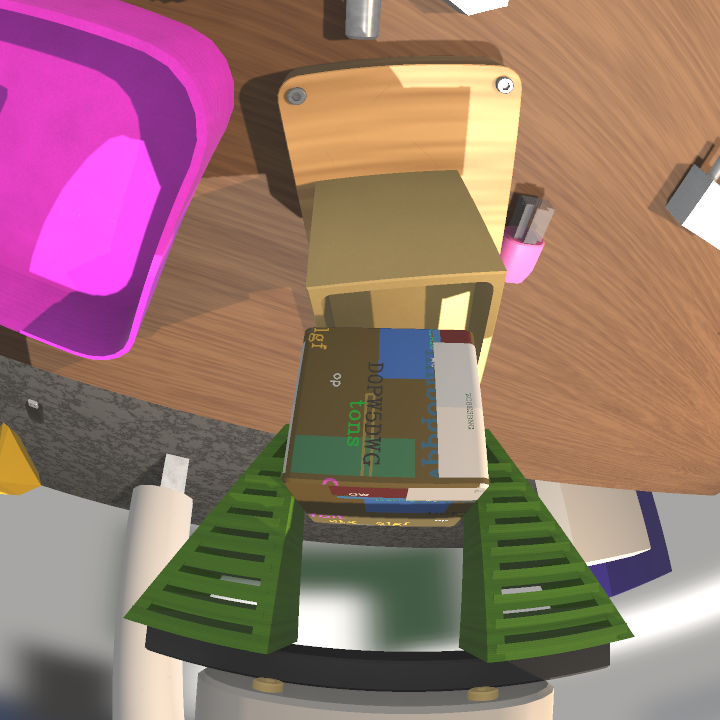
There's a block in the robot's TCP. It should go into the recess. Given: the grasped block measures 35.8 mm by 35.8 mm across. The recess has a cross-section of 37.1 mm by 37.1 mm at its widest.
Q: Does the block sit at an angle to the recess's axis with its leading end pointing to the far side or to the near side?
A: near side
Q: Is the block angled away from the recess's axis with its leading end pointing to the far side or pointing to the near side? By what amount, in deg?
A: near side, 2.2°
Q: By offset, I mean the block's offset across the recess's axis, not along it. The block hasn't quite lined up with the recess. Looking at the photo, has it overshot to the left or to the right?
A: It has overshot to the left.
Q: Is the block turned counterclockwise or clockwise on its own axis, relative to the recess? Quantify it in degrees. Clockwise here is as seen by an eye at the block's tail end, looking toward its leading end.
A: clockwise, 2.9°
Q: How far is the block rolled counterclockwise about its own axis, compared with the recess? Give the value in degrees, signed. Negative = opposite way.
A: -2.9
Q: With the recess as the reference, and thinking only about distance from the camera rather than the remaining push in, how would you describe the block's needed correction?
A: Closer to the camera
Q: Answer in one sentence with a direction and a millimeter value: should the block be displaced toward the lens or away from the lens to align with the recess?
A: It should be displaced 4 mm toward the lens.
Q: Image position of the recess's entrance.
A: (409, 344)
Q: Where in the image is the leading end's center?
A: (388, 373)
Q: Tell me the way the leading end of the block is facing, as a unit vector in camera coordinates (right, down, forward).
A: [0.06, -0.83, 0.56]
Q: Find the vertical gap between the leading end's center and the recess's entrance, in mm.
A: 5 mm
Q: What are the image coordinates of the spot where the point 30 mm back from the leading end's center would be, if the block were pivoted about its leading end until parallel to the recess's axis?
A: (399, 492)
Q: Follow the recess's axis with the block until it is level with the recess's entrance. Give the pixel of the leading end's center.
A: (386, 358)
